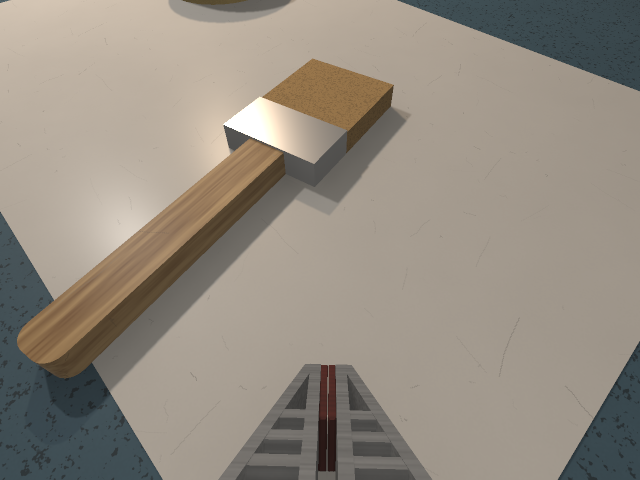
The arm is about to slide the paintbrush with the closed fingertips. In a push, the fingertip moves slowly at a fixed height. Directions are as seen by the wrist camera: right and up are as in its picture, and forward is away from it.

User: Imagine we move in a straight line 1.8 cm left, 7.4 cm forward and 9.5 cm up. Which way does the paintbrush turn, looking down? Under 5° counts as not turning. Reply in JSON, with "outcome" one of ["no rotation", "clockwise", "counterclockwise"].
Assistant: {"outcome": "counterclockwise"}

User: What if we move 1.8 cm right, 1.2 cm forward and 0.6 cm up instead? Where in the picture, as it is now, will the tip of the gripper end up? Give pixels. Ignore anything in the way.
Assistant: (386, 353)

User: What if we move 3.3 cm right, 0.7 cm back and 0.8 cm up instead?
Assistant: (455, 365)

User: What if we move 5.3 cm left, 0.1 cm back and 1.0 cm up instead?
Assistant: (137, 351)

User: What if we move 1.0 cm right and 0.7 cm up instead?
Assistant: (362, 362)
